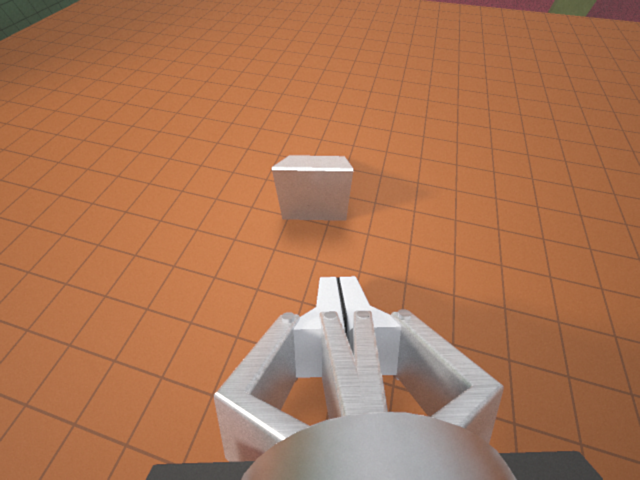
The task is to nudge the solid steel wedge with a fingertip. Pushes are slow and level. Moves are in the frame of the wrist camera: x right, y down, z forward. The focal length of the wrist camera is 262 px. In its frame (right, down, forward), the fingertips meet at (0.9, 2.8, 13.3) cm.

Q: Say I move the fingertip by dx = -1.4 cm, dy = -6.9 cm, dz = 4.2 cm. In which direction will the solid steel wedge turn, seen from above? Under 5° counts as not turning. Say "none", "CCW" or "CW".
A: none

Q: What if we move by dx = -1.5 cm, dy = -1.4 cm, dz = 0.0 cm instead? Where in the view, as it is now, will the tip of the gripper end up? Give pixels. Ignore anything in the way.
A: (308, 268)
